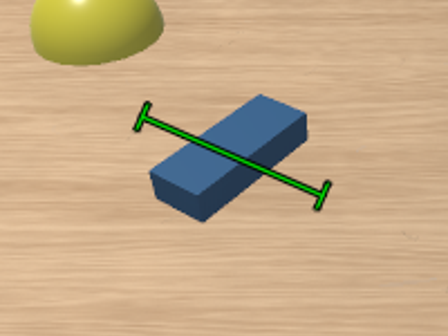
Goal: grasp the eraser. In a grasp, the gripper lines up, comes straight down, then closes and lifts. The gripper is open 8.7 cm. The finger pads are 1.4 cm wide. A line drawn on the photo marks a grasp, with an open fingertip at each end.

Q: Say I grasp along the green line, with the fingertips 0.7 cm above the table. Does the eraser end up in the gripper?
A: Yes
